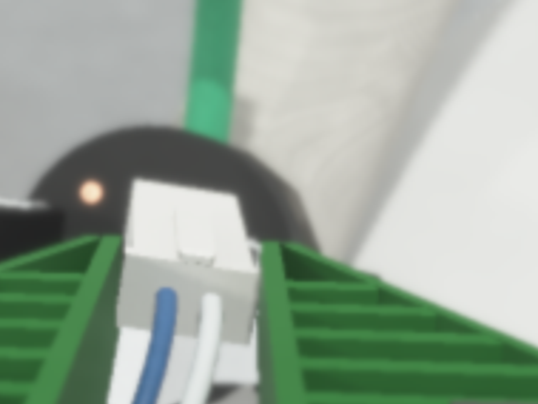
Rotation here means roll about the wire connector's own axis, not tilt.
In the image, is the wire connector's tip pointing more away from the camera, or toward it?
Away
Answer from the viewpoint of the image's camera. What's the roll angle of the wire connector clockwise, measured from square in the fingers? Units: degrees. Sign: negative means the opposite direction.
9
